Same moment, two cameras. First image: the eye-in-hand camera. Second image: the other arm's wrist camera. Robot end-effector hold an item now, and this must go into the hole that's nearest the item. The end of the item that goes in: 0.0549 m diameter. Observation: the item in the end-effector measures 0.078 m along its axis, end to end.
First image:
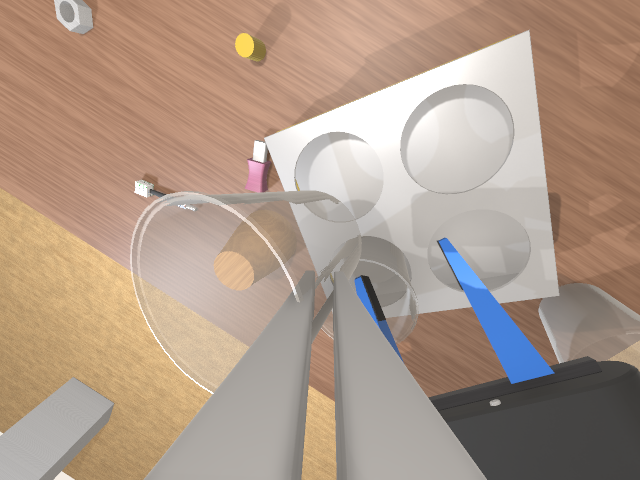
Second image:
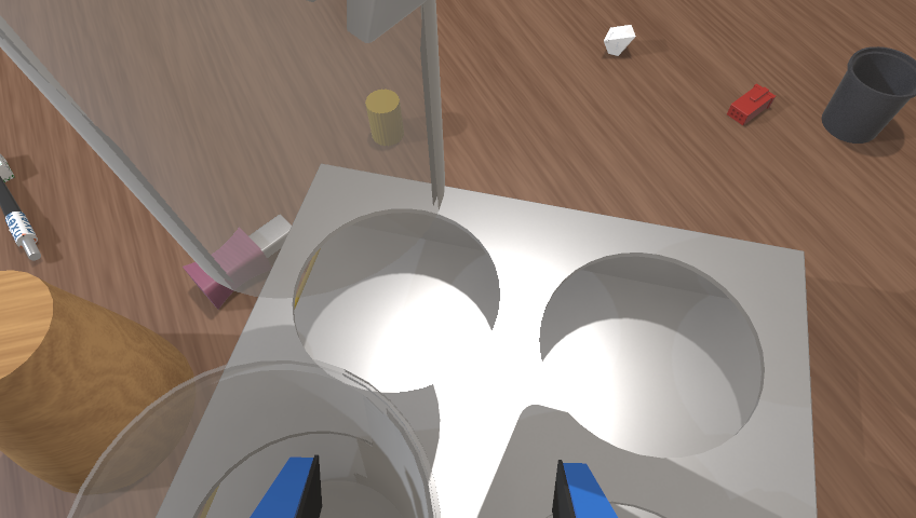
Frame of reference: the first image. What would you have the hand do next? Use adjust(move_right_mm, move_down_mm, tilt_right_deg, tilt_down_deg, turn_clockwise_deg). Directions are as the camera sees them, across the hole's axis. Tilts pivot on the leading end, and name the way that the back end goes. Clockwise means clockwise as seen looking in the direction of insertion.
adjust(-2.3, -17.8, 12, 5, 0)
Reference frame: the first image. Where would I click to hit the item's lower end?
(314, 240)
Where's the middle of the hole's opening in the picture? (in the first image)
(337, 179)
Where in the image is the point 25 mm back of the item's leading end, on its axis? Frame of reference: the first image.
(290, 254)
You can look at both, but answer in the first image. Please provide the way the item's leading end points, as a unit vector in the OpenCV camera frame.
[0.44, -0.28, 0.85]
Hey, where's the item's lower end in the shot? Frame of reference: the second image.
(318, 197)
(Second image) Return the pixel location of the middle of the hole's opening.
(396, 292)
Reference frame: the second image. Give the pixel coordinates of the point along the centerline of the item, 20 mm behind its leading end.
(286, 119)
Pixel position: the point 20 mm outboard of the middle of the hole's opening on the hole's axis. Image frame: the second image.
(389, 260)
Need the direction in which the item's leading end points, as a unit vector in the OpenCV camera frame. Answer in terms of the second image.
[0.14, 0.67, 0.73]
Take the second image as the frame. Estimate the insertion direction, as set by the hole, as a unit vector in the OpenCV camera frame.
[0.02, 0.52, 0.85]
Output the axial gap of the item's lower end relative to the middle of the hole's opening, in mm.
72
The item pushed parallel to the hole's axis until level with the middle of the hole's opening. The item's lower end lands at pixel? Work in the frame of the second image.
(368, 337)
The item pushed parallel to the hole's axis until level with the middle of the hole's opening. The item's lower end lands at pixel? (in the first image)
(339, 203)
